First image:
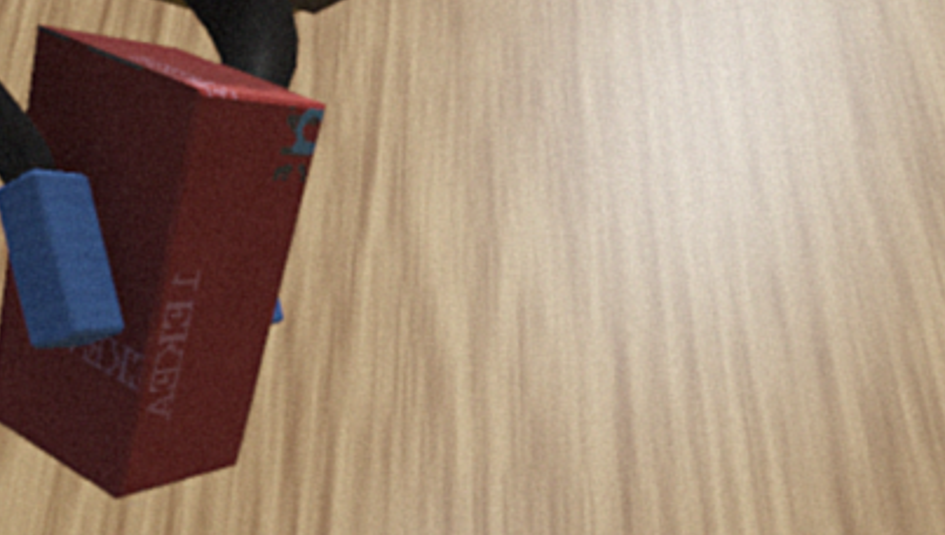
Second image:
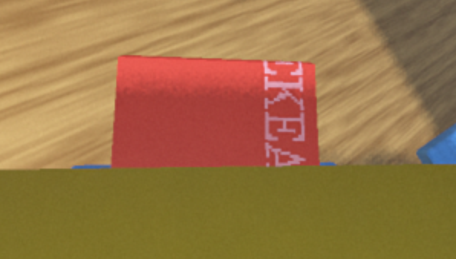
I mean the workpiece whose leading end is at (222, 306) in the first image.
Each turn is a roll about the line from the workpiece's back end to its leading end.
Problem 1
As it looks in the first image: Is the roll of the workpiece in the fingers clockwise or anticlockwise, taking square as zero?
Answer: anticlockwise
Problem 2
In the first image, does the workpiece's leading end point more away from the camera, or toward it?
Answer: toward
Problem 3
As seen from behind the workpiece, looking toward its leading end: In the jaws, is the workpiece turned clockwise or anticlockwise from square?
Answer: clockwise
